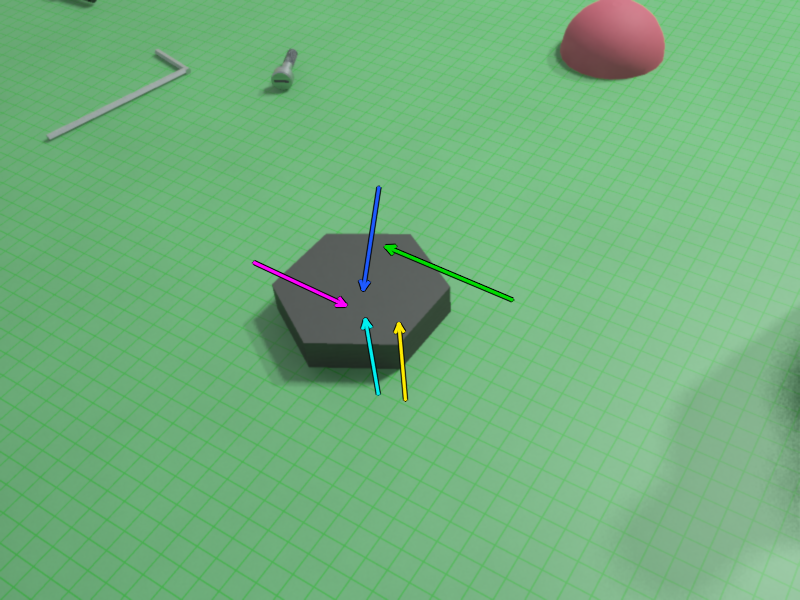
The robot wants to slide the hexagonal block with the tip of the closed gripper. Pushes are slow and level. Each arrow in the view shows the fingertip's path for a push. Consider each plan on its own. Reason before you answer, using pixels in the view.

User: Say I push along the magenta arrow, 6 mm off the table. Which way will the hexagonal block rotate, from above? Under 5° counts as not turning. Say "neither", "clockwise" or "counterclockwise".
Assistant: Center of mass: [361, 297]
Path: [254, 262] to [345, 305]
Looking along the push, its line passes 6 mm right of the center of mass.
Pushing on the right turns it counterclockwise.
Answer: counterclockwise

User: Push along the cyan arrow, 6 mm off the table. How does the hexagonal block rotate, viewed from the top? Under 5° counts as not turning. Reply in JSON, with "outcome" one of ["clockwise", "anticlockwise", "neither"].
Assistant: Center of mass: [361, 297]
Path: [378, 393] to [365, 319]
The line of the push goes through the center of mass.
That leaves almost no lever to turn it.
Answer: {"outcome": "neither"}

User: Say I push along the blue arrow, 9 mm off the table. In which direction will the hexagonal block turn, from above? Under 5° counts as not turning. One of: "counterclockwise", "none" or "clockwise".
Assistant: Center of mass: [361, 297]
Path: [378, 187] to [363, 289]
Looking along the push, its line passes 1 mm left of the center of mass.
That leaves almost no lever to turn it.
Answer: none
